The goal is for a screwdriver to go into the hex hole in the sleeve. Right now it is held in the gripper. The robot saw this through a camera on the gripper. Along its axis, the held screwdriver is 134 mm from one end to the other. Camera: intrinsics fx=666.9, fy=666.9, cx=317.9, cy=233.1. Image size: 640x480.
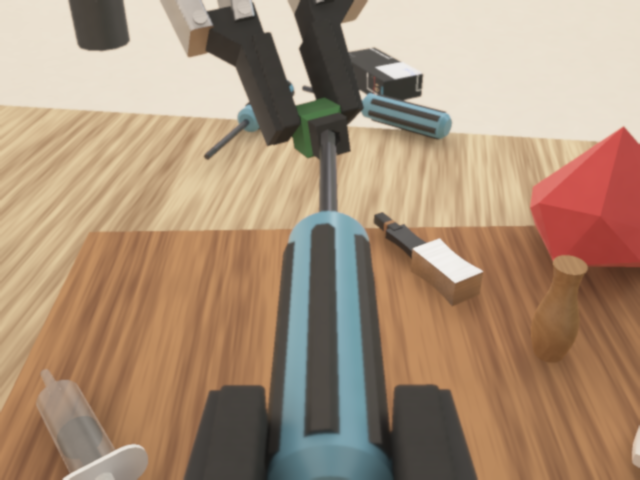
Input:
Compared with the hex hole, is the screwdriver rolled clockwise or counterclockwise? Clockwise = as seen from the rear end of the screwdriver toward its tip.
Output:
clockwise
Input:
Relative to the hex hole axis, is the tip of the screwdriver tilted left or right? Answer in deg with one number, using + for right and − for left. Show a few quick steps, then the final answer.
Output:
Tip at (327, 136)
50 mm back along its center line: (328, 215)
If it were straight, that would be at (402, 185)
The difference has a component of 67.0 px left
At about 3.6 px/mm, that's 67.0 / 3.6 = 18.6 mm
Its rear end leans asin(18.6 / 50) = 22° that way, so its tip points right
Answer: 22
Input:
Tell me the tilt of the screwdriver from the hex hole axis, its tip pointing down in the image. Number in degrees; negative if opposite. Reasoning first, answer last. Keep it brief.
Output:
Tip at (327, 136)
50 mm back along its center line: (328, 215)
If it were straight, that would be at (402, 185)
The difference has a component of 26.1 px down in the image
At about 3.68 px/mm, that's 26.1 / 3.68 = 7.1 mm
Its rear end leans asin(7.1 / 50) = 8° that way, so its tip points up in the image
Answer: -8
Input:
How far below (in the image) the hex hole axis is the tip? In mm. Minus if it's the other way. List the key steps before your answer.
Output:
Tip at (327, 136), hex hole at (333, 139)
Gap along the axis ≈ 3.1 mm
Pushed straight in, it lands at (324, 134)
Its miss has a component of 5.9 px up in the image
Scale that way ≈ 3.01 px/mm
Offset = 5.9 / 3.01 = 2.0 mm
Answer: -2.0
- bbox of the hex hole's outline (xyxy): [326, 131, 340, 146]
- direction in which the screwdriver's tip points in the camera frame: [0.01, -0.53, 0.85]
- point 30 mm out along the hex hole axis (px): (374, 165)
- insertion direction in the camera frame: [-0.37, -0.37, 0.85]
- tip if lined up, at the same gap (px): (337, 141)
